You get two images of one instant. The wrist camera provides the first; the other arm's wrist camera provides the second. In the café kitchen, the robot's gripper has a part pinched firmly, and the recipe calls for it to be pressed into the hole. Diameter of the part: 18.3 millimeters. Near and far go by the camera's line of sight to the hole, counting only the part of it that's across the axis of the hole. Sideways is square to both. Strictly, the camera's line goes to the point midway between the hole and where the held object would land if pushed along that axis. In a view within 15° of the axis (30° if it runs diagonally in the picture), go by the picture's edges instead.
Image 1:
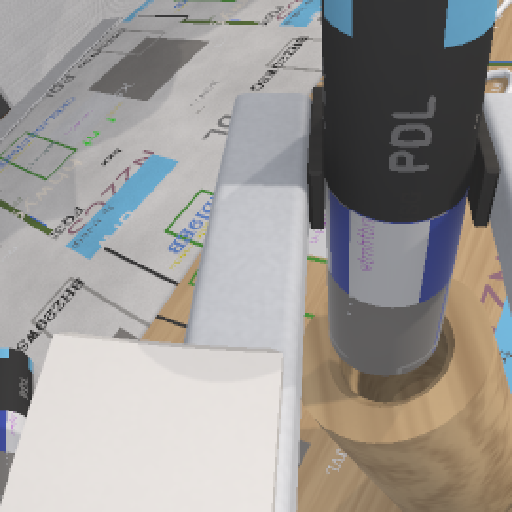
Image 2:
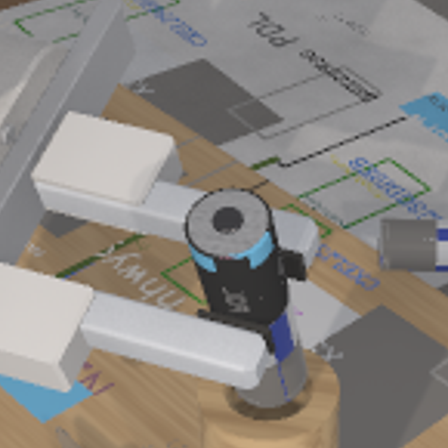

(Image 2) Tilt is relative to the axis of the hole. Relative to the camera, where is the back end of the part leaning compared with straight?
Toward the camera
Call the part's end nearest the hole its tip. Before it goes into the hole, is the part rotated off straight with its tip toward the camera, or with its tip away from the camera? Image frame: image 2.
It's rotated with its tip away from the camera.
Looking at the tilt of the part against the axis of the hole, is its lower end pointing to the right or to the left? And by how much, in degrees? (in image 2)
7° right
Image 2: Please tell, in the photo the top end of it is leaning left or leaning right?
left
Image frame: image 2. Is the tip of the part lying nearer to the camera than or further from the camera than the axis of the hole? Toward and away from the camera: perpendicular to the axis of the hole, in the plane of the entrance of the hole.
nearer
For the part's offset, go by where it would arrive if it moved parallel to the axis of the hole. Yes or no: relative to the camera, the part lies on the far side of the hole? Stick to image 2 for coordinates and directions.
No
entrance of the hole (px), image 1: (390, 349)
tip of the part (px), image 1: (384, 330)
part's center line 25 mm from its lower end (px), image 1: (393, 230)
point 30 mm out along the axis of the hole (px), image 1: (333, 243)
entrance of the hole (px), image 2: (268, 389)
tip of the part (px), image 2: (270, 375)
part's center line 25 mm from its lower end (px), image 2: (255, 322)
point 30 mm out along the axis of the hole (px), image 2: (266, 297)
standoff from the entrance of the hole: 5.4 mm
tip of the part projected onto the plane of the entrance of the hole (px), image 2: (270, 391)
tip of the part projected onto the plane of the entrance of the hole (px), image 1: (392, 345)
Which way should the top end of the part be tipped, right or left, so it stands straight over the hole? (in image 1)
It should be tipped left.
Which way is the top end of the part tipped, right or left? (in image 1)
It's tipped right.
